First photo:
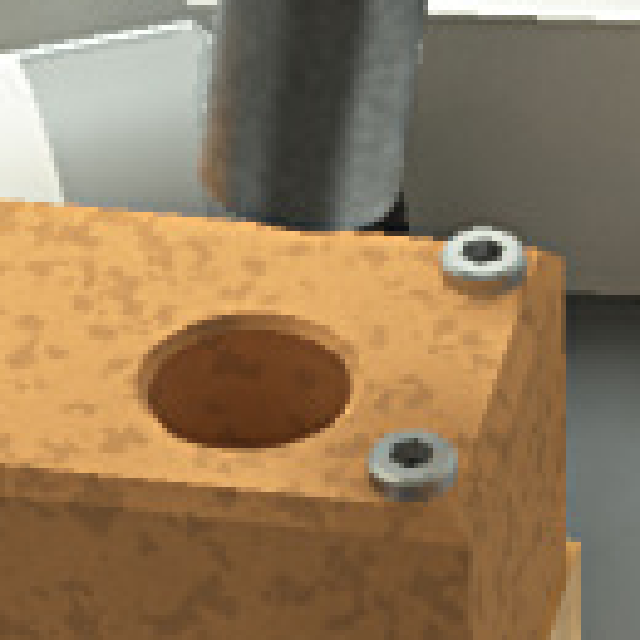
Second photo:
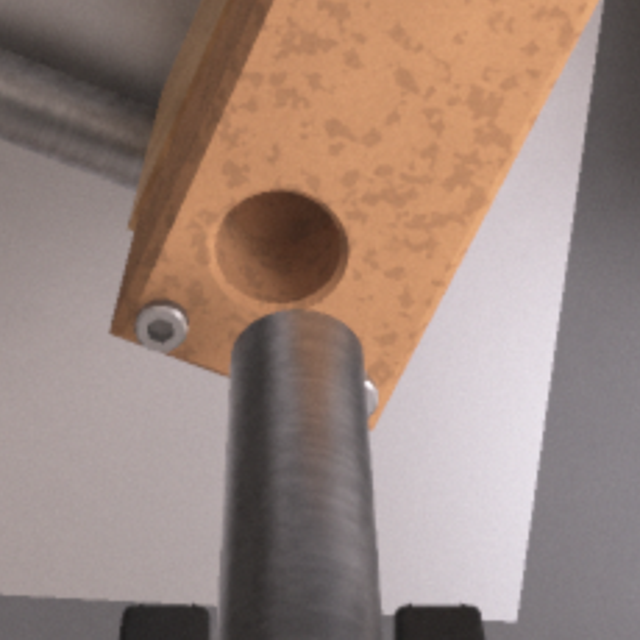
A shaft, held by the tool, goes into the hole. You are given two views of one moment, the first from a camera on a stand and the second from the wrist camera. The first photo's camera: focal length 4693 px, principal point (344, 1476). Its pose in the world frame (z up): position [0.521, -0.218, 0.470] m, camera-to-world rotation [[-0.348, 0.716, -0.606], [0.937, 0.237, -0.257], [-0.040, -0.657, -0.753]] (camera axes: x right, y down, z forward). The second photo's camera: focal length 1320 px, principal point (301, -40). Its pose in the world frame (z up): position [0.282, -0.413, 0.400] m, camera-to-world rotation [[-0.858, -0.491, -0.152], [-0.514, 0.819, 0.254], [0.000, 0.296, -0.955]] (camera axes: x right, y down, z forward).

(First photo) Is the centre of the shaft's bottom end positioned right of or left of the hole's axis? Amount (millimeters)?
4.6 mm right
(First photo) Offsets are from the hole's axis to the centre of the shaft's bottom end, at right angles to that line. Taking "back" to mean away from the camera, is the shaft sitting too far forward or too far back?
too far back
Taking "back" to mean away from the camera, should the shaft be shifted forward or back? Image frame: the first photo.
forward
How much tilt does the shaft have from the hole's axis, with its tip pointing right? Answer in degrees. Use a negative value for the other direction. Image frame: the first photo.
-11
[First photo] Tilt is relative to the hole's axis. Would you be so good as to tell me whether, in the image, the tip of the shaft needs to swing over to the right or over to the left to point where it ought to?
It needs to swing 11° over to the right.
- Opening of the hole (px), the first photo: (248, 380)
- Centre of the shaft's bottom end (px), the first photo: (296, 177)
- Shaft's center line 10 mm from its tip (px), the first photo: (314, 58)
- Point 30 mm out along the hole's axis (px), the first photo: (226, 38)
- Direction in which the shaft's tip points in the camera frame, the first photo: [-0.14, 0.68, 0.72]
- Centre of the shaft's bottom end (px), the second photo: (297, 359)
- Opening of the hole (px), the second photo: (277, 251)
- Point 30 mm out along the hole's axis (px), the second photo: (272, 397)
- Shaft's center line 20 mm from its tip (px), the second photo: (298, 504)
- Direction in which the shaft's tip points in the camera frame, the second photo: [-0.01, -0.47, 0.88]
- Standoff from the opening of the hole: 15.9 mm
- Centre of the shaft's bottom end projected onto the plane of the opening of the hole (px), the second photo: (297, 286)
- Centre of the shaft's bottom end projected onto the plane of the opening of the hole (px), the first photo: (306, 352)
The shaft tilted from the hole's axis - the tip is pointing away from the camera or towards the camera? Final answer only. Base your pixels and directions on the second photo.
Towards
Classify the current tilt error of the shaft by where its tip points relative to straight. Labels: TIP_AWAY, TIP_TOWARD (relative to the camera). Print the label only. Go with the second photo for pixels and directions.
TIP_TOWARD
